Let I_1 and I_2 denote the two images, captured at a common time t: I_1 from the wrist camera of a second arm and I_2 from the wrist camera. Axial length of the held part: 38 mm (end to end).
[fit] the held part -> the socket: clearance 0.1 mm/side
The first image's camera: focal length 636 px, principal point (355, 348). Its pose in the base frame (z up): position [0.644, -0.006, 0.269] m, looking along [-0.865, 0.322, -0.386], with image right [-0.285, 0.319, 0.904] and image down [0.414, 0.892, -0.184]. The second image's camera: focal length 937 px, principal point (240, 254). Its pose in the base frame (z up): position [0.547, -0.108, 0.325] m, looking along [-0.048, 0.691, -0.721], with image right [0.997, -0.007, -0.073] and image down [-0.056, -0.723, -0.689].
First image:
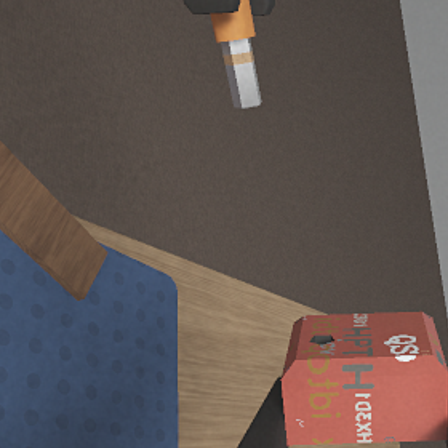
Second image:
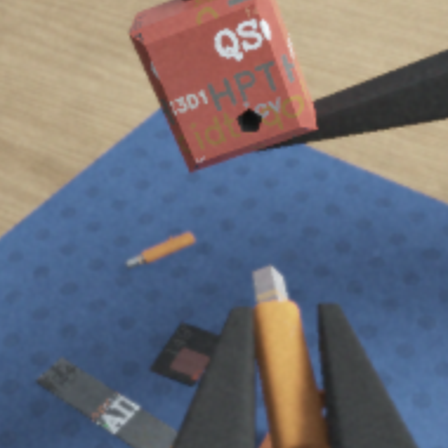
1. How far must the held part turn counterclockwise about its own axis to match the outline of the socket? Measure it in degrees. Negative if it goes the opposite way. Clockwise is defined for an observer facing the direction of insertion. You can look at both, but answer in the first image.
+17
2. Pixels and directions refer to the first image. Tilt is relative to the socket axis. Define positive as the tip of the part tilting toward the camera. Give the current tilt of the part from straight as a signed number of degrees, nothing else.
-4
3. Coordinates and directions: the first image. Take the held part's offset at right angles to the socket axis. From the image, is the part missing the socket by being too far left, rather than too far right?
Yes
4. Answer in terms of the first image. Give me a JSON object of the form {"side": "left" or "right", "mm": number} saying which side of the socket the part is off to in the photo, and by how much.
{"side": "left", "mm": 9.3}
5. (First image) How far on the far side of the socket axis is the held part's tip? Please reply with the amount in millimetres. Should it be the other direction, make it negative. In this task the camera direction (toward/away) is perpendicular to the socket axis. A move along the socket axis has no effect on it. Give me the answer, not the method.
+1.7
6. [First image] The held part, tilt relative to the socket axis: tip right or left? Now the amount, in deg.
Right, 5°
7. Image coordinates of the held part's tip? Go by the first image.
(248, 105)
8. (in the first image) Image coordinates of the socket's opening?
(322, 339)
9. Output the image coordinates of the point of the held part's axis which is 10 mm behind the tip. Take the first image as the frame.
(235, 37)
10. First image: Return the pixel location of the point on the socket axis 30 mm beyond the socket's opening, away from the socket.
(311, 175)
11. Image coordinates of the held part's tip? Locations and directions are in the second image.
(266, 278)
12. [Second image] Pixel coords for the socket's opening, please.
(249, 121)
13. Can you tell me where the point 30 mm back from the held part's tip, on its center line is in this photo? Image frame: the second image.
(294, 412)
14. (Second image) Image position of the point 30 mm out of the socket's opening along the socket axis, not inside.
(248, 191)
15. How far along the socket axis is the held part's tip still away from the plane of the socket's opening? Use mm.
41.3 mm
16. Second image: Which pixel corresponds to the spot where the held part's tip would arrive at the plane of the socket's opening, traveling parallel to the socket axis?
(264, 166)
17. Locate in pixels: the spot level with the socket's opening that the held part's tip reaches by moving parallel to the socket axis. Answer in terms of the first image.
(272, 339)
